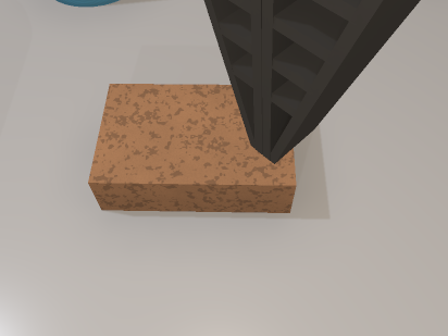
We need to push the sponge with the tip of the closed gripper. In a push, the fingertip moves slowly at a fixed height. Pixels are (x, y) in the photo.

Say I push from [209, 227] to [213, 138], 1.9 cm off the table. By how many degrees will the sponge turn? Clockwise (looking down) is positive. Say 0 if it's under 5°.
-25
